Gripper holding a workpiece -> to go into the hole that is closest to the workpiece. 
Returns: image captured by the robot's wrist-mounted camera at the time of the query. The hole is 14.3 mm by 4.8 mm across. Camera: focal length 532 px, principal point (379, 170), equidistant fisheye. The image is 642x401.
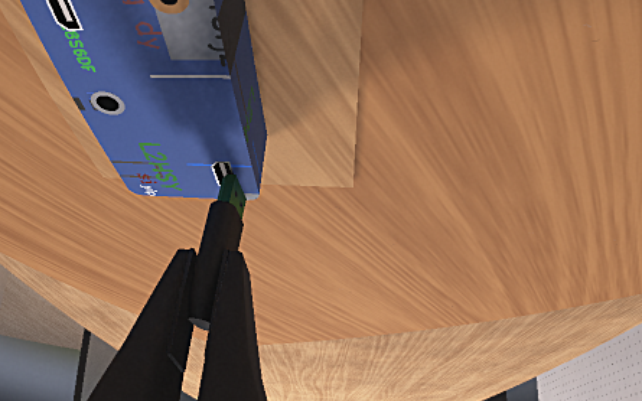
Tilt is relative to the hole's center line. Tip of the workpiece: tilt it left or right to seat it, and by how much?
Left by 5°
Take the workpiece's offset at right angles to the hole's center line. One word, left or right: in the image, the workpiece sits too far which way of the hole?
right
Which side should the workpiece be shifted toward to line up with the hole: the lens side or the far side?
the lens side
